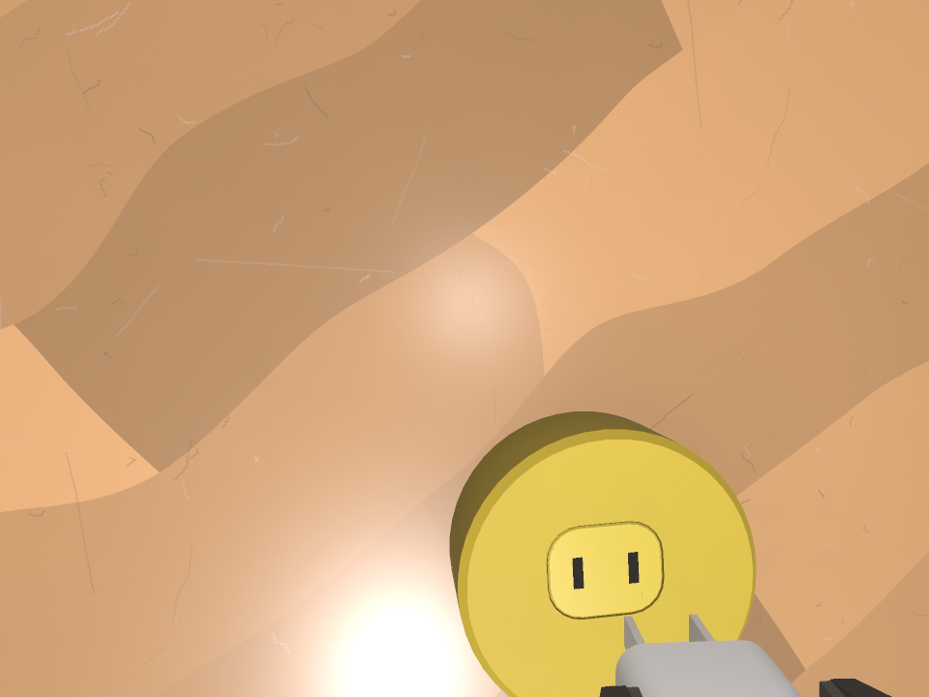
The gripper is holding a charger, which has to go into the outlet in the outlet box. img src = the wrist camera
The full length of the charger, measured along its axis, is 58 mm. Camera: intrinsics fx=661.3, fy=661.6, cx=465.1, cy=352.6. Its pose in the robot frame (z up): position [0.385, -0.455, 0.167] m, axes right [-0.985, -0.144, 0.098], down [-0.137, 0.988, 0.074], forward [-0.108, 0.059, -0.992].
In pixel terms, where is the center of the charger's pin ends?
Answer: [659, 629]
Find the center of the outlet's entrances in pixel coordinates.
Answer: [605, 570]
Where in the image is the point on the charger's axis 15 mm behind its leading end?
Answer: [685, 674]
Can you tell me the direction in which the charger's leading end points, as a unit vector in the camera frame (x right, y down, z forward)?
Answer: [0.00, -0.11, 0.99]
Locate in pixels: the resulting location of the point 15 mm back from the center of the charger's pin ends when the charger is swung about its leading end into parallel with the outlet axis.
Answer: [693, 671]
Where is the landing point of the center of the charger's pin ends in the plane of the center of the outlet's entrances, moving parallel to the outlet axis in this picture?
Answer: [628, 589]
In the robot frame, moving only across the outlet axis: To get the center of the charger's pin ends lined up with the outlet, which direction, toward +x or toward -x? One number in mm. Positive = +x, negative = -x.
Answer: 5.8
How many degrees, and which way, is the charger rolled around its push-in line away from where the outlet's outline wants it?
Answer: 2° clockwise.
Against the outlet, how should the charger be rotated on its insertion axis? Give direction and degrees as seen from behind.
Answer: Anticlockwise 2°
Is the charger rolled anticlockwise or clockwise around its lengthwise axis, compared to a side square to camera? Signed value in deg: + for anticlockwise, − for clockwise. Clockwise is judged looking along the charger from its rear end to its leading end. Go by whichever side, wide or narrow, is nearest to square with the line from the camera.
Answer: -28
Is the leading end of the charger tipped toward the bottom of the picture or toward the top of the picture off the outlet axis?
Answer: Up
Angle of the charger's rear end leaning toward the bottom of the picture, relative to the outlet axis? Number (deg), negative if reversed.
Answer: 2
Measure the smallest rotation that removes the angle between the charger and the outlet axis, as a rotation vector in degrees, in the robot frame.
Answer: [3, -5, 0]
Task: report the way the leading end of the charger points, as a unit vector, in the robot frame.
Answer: [-0.09, -0.05, -0.99]
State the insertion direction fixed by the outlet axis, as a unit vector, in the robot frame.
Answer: [0.00, 0.00, -1.00]
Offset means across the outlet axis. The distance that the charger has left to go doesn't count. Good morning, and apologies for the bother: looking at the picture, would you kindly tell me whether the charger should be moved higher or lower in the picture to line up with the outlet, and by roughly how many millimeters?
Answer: Higher, by 4.7 mm
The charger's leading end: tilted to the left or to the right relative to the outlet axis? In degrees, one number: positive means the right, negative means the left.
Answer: 5
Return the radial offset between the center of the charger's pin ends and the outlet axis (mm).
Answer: 7.0 mm
